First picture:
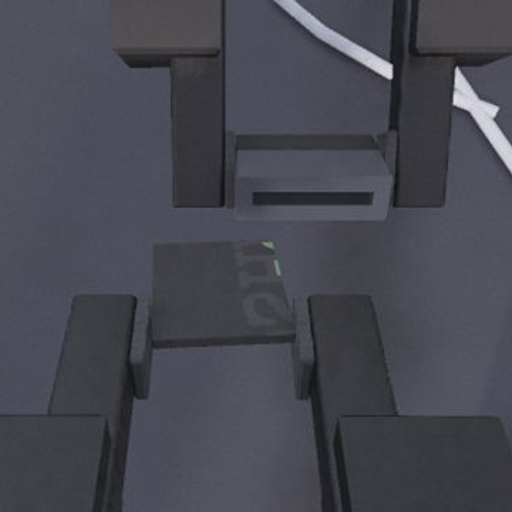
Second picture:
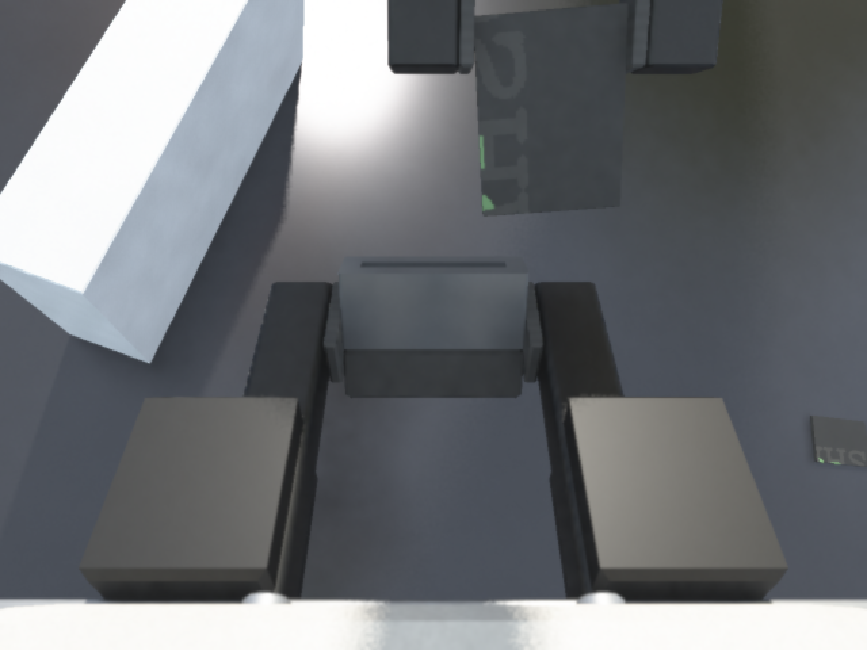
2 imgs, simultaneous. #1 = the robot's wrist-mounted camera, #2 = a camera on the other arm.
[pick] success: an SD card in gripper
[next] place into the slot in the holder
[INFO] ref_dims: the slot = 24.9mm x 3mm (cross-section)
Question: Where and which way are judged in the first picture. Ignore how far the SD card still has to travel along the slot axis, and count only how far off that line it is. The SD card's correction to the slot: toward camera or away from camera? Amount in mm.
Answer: Toward camera, 3.8 mm.
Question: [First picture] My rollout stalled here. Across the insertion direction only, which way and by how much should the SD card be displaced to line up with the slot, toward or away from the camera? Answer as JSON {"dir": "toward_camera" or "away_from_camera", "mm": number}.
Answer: {"dir": "toward_camera", "mm": 3.8}
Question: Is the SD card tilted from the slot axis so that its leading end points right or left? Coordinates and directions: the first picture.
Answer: Left
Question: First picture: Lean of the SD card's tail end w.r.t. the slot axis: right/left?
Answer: Right
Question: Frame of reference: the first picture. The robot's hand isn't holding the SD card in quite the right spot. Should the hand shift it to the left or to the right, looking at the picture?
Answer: It should shift it to the right.
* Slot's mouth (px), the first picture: (312, 198)
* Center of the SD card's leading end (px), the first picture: (212, 245)
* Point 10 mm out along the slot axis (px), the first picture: (317, 222)
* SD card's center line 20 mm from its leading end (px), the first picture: (219, 301)
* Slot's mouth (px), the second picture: (433, 264)
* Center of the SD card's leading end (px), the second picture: (550, 210)
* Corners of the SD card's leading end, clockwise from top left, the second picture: (482, 214), (617, 204), (620, 206), (483, 216)
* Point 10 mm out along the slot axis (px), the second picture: (433, 206)
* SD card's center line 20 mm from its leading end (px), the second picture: (549, 90)
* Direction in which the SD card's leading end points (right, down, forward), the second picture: [0.08, 0.92, 0.39]
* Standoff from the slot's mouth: 8.0 mm
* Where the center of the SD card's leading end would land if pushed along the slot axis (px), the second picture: (547, 254)
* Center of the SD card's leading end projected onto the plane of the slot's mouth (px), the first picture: (212, 226)
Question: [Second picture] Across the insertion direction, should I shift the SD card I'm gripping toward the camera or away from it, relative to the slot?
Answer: I should shift it toward the camera.
